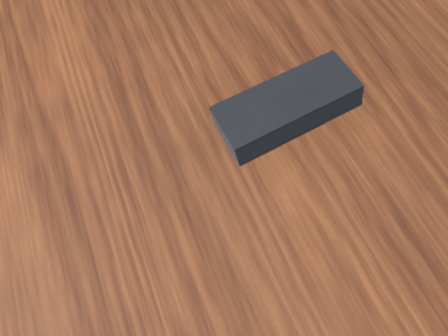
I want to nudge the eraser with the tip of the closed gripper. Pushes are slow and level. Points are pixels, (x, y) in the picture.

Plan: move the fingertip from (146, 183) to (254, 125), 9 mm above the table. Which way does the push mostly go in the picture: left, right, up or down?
right

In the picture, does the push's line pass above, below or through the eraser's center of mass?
Through it

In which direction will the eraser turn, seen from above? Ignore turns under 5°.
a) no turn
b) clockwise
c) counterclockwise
a
